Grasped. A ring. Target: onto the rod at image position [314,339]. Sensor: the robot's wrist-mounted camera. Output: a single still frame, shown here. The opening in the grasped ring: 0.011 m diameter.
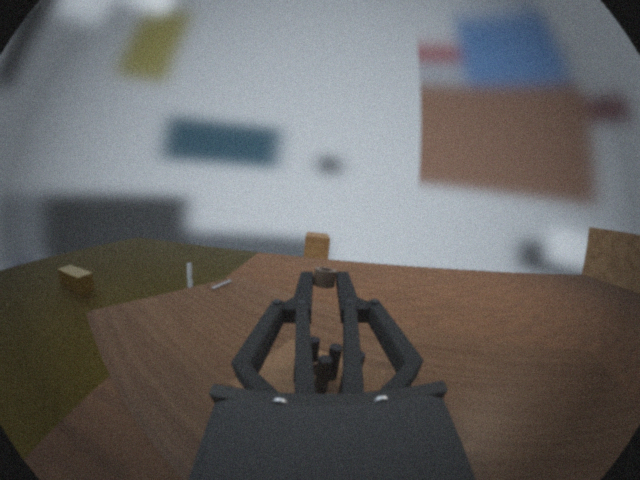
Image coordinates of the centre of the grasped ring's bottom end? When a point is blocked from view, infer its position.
(323, 285)

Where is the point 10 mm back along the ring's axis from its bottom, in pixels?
(325, 272)

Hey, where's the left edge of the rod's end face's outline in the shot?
(308, 338)

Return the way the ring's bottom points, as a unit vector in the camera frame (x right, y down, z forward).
[-0.15, 0.99, 0.06]

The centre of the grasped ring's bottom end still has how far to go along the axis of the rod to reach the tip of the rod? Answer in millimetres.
45 mm

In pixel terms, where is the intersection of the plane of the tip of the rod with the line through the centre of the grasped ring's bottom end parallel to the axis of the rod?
(317, 335)

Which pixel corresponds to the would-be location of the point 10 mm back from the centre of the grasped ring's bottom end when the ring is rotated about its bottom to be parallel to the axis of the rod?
(324, 272)

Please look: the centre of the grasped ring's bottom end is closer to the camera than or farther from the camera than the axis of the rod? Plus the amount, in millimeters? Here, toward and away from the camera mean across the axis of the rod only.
Farther, 7 mm

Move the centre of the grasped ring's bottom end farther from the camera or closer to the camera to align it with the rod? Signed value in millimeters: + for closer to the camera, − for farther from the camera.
7

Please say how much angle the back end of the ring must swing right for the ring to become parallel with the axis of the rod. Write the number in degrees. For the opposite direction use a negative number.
-2
